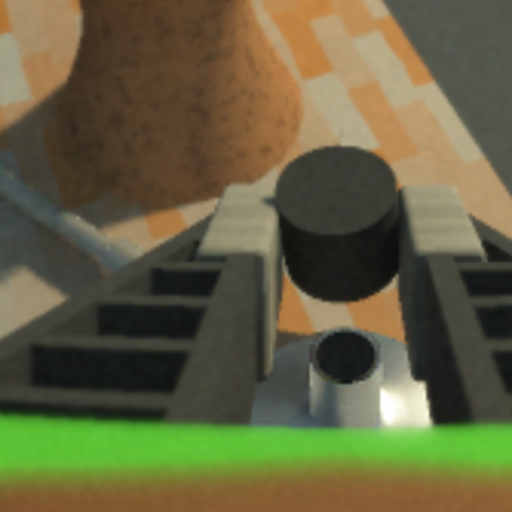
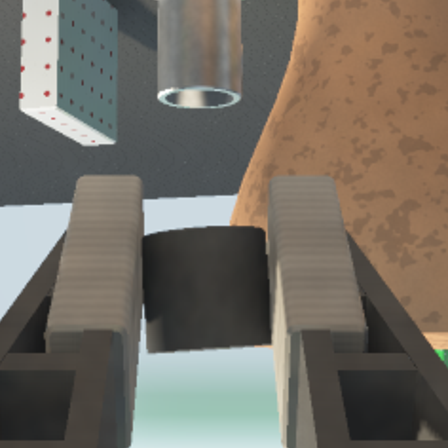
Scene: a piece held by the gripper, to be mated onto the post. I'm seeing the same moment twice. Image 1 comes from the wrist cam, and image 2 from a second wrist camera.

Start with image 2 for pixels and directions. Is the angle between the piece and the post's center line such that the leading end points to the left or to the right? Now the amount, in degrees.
4 degrees left
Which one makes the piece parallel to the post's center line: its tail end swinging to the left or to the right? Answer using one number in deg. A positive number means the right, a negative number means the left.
-4
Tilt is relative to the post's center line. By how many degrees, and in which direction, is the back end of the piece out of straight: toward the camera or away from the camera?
2°, away from the camera
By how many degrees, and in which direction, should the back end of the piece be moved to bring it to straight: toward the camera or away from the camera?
2°, toward the camera
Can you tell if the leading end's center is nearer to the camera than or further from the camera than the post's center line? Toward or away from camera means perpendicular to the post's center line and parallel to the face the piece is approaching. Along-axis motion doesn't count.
Further
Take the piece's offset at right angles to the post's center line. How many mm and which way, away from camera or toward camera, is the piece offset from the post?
5.3 mm away from the camera.
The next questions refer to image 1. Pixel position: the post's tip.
(345, 354)
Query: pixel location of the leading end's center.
(343, 259)
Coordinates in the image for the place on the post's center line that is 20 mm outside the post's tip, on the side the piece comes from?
(346, 272)
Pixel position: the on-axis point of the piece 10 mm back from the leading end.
(338, 211)
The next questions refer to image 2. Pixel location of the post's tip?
(199, 98)
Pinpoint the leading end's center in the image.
(202, 233)
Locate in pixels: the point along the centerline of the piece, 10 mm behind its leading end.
(208, 313)
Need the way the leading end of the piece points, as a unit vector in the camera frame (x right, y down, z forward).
[-0.07, -0.99, 0.14]
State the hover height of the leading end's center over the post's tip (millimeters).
16.1
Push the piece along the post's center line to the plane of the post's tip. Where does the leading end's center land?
(202, 109)
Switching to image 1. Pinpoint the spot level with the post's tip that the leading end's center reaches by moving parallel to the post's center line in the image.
(343, 325)
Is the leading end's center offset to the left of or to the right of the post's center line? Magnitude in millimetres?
0.4 mm left
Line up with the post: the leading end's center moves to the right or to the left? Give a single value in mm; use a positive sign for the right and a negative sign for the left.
0.4
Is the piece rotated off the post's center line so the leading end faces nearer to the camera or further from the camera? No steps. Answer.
Nearer
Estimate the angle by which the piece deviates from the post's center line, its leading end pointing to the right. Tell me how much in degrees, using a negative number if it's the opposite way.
4
